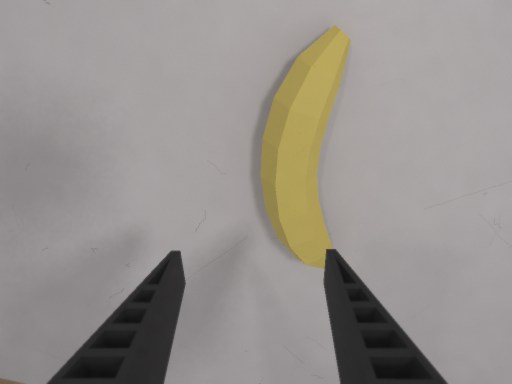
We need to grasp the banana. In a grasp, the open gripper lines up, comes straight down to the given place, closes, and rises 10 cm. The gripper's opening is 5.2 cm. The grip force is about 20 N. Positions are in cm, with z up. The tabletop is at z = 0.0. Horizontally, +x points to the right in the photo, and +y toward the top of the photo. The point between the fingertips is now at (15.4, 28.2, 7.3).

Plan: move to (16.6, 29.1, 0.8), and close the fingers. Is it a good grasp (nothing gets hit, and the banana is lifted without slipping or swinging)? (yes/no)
yes

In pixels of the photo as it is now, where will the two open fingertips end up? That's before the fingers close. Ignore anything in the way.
(229, 169) and (330, 167)
